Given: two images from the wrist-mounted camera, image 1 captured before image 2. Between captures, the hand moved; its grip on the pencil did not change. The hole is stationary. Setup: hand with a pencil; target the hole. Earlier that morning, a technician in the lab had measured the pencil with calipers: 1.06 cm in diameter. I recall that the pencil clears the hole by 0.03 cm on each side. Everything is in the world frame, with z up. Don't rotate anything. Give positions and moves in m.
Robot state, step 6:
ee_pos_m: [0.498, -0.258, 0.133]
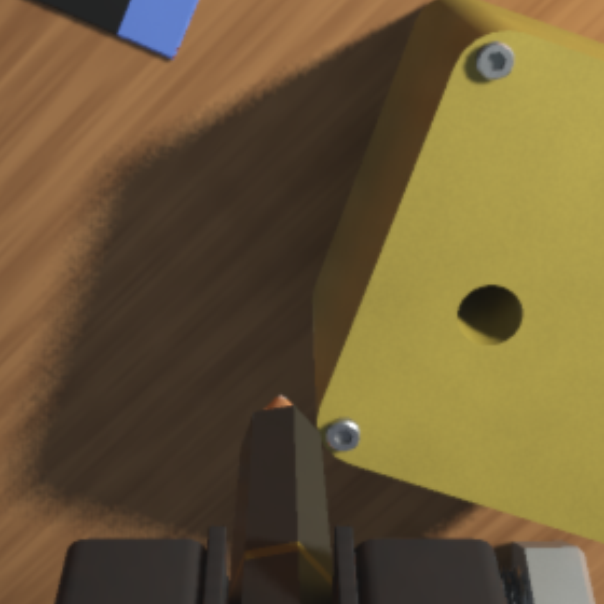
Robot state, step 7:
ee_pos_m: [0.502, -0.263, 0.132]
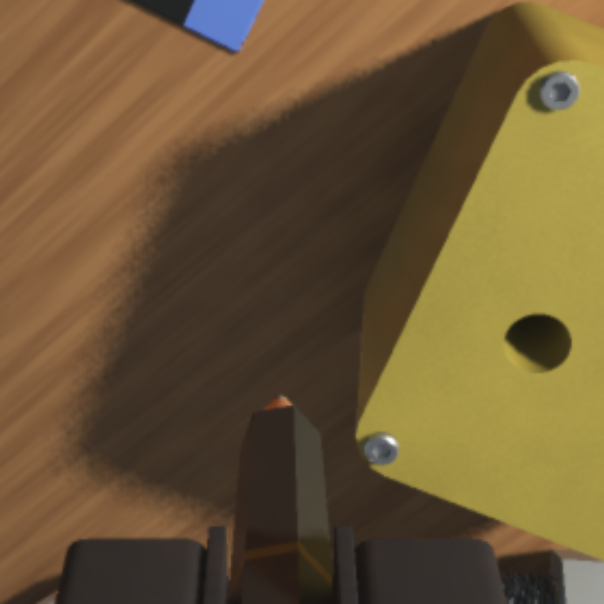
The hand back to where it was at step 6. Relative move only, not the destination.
[-0.004, 0.005, 0.001]
